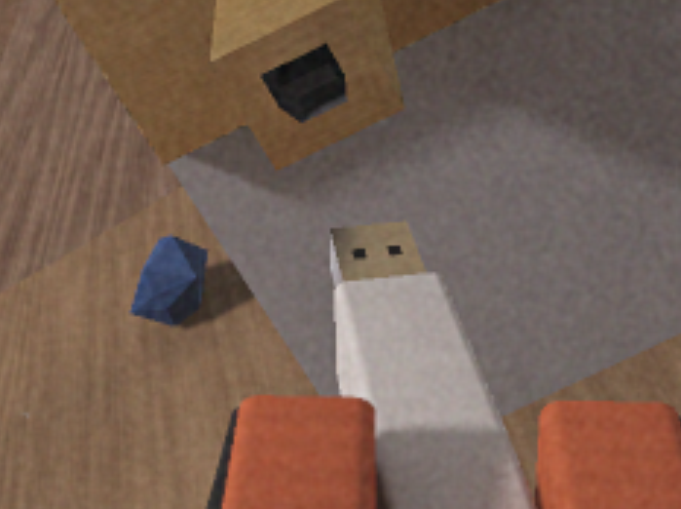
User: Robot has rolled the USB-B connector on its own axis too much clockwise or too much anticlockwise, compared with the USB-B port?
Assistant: clockwise
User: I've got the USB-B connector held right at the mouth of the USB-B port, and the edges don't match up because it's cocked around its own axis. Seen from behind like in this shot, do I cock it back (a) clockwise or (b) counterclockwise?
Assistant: b
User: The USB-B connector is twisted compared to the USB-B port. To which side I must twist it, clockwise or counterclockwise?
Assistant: Counterclockwise
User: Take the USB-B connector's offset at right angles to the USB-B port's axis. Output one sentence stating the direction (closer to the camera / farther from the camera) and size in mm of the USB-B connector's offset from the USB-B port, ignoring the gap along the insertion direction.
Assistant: The USB-B connector is 11.1 mm farther from the camera.
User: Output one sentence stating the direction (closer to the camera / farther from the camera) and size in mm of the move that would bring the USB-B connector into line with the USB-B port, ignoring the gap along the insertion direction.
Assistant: Move it 11.1 mm closer to the camera.
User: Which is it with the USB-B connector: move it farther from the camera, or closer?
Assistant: Move it closer to the camera, 11.1 mm.
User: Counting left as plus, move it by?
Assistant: 4.6 mm
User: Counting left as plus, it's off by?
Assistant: -4.6 mm
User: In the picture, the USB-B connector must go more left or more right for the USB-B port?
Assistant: More left
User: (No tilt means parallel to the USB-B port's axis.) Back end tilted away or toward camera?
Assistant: toward
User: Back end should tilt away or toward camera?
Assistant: away
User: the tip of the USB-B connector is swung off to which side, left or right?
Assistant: left
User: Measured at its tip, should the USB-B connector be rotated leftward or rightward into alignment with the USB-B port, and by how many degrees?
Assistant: Rightward, 5°
